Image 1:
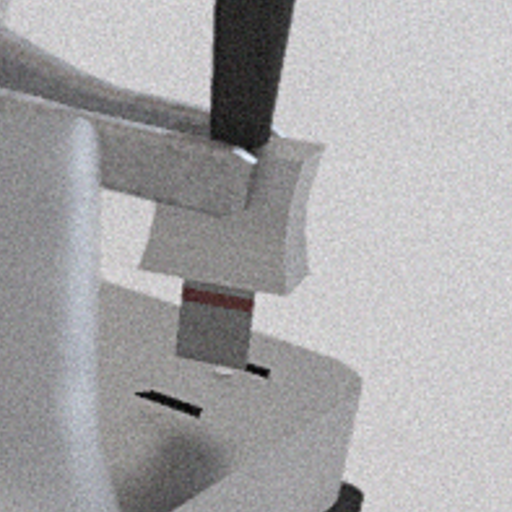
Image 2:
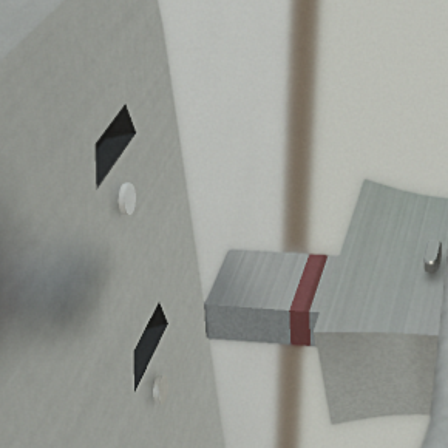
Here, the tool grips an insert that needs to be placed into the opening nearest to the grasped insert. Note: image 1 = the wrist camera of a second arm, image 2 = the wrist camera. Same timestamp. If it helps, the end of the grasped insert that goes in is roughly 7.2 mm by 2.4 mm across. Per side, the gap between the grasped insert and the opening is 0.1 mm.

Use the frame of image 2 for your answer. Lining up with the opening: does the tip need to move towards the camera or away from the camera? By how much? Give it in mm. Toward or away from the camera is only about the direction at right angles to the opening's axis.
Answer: 0 mm

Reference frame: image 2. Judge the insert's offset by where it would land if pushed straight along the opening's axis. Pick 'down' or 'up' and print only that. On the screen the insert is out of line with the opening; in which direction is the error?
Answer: up

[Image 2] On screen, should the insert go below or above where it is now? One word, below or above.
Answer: below

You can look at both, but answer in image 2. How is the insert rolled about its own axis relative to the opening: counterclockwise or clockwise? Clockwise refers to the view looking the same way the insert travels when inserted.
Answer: counterclockwise

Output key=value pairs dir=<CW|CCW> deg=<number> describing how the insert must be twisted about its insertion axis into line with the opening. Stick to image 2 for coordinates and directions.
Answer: dir=CW deg=10

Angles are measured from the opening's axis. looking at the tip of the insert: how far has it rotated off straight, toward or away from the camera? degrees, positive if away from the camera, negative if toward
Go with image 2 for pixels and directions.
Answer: +4°

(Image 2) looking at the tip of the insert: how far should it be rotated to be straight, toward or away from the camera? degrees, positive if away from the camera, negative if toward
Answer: -4°

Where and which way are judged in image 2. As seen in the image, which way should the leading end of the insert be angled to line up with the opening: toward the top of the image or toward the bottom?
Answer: bottom

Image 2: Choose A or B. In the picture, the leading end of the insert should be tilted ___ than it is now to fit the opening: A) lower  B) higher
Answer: A

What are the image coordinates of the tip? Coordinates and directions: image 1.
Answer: [213, 360]

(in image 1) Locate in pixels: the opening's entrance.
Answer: [171, 402]

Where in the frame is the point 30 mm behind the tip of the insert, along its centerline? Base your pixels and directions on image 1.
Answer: [248, 55]

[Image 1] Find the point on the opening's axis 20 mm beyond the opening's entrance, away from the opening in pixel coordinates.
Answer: [206, 209]

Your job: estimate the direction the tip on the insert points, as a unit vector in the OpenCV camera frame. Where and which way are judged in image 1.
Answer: [-0.06, 0.94, 0.33]

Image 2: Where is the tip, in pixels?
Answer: [218, 288]

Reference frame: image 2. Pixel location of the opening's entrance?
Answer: [149, 341]

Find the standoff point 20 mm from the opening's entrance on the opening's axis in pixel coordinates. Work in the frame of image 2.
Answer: [442, 348]

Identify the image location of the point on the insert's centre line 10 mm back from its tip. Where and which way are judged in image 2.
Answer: [361, 297]

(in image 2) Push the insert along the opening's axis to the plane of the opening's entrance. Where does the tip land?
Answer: [153, 286]

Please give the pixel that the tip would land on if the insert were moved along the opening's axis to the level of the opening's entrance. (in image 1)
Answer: [205, 402]

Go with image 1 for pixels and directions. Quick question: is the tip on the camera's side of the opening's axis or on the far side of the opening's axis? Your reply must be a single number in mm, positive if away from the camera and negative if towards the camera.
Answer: 2

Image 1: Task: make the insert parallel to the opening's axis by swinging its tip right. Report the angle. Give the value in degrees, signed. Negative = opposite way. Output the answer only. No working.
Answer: -4

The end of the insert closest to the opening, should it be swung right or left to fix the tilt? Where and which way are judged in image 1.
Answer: It should be swung left.
